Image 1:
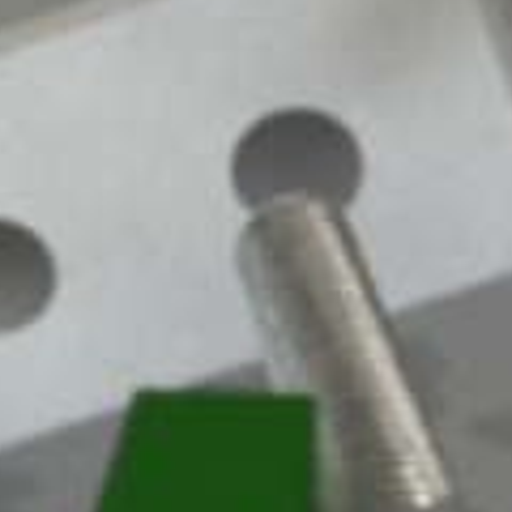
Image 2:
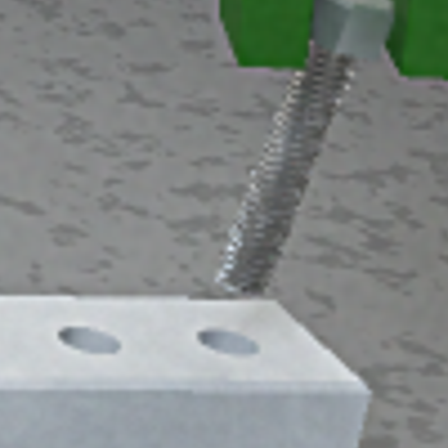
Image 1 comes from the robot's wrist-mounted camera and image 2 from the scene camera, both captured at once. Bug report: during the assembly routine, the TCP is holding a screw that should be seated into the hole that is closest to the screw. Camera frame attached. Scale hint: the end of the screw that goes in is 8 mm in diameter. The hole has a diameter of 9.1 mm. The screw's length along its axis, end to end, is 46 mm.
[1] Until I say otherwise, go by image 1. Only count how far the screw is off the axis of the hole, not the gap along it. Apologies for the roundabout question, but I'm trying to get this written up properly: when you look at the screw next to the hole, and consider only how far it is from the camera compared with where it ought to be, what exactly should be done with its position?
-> Move it closer to the camera
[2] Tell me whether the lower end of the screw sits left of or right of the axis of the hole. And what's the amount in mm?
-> left, 1 mm
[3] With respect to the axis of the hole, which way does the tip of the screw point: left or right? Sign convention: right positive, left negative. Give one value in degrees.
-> -8
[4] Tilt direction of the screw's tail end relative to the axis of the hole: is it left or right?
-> right
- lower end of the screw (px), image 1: [293, 247]
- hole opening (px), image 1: [297, 168]
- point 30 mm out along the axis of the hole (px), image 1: [312, 409]
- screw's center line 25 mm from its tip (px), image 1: [369, 462]
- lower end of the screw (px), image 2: [239, 284]
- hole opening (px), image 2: [228, 342]
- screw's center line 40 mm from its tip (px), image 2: [337, 33]
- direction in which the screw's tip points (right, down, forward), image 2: [-0.29, 0.91, 0.29]
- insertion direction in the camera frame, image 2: [-0.16, 0.94, 0.30]
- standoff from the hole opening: 9 mm
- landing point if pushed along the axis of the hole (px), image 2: [225, 344]
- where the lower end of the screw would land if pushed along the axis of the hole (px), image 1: [289, 179]
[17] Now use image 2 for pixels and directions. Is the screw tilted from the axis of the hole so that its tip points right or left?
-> left
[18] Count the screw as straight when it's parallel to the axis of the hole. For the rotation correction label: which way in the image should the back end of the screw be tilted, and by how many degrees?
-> Left, 8°
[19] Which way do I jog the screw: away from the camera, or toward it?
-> away
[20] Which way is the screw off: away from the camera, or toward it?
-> toward
